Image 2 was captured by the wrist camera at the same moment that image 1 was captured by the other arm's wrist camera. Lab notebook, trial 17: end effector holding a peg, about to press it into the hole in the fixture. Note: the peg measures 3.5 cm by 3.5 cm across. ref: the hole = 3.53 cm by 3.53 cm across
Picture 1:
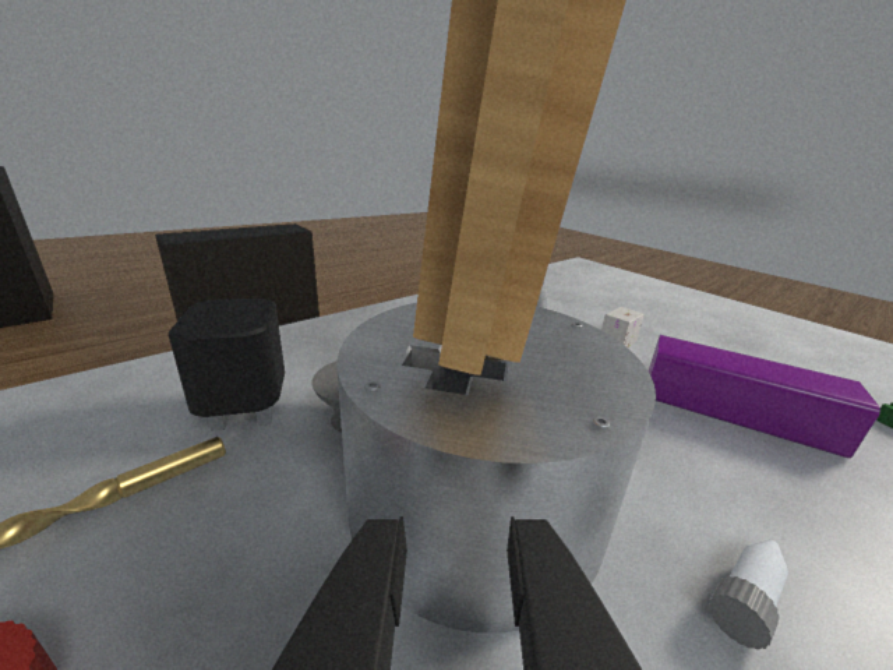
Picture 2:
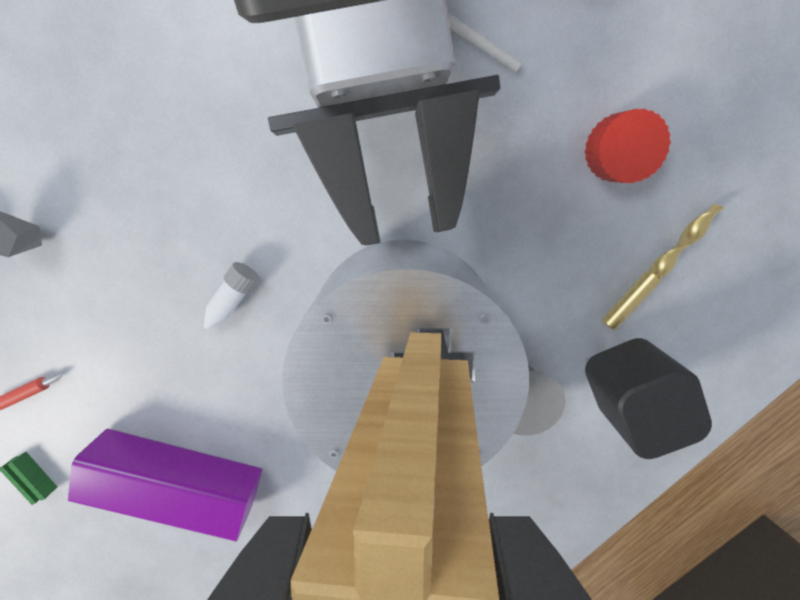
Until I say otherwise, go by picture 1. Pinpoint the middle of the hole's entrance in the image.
(454, 362)

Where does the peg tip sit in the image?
(468, 342)

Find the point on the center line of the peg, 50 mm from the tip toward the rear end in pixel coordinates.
(499, 189)

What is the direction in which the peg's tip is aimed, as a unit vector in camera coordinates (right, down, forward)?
[-0.15, 0.85, 0.51]

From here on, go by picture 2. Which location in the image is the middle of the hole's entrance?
(433, 367)

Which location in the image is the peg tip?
(425, 372)

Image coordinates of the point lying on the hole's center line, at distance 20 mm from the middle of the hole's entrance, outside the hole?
(437, 389)

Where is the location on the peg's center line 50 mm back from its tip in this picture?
(417, 432)

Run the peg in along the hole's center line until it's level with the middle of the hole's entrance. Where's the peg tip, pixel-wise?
(423, 361)

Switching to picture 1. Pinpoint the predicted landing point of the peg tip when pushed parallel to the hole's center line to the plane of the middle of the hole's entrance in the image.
(466, 367)

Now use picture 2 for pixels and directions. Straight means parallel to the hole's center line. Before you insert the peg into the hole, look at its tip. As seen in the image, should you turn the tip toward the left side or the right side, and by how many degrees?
The left side, 5 degrees

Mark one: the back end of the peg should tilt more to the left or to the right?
right

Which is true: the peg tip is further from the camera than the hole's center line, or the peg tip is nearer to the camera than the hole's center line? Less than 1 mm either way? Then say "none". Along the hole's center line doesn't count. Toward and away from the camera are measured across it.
nearer

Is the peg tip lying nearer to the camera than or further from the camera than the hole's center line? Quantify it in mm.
nearer, 3.2 mm

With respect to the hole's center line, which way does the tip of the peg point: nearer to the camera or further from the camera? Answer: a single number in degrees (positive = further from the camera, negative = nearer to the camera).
6
